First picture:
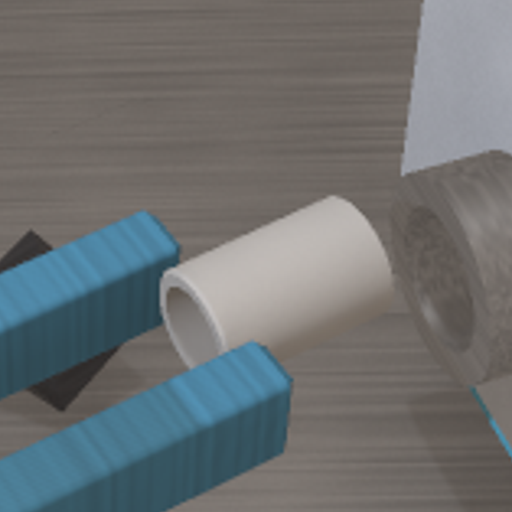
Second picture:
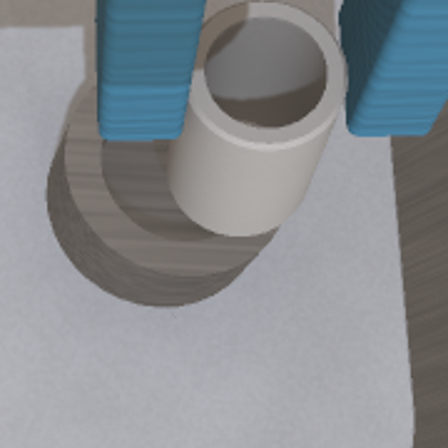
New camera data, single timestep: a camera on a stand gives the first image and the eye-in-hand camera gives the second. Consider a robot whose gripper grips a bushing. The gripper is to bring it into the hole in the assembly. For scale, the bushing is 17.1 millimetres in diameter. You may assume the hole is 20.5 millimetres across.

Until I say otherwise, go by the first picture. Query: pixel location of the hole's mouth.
(438, 279)
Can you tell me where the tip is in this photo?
(354, 255)
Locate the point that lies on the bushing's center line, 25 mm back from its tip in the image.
(196, 329)
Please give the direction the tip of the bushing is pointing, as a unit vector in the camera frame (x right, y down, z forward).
[0.88, -0.36, 0.31]
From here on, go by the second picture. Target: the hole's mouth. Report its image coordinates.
(180, 165)
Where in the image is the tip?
(238, 169)
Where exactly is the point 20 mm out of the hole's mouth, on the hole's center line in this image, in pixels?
(226, 95)
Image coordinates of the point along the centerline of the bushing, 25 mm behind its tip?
(265, 74)
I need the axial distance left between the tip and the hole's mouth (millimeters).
10.8 mm
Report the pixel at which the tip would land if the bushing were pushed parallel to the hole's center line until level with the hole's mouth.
(211, 203)
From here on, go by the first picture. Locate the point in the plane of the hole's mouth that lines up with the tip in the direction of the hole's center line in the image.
(429, 234)
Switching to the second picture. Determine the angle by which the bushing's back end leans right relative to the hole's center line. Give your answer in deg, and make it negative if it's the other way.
-11
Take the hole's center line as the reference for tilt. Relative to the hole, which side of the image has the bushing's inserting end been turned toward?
Right
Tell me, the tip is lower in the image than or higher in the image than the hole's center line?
lower
